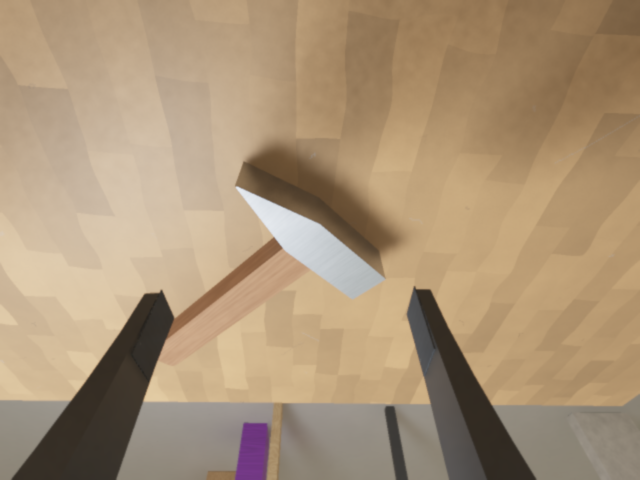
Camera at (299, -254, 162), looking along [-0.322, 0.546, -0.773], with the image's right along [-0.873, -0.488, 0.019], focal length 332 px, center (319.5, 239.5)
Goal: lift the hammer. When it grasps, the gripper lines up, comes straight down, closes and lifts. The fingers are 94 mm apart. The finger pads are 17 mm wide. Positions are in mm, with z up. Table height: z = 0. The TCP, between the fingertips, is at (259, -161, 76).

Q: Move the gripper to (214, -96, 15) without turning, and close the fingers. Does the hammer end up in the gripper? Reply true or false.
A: false

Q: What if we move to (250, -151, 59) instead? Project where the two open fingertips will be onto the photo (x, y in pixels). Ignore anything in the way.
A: (194, 293) and (401, 290)

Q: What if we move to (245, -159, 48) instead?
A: (216, 269) and (415, 266)
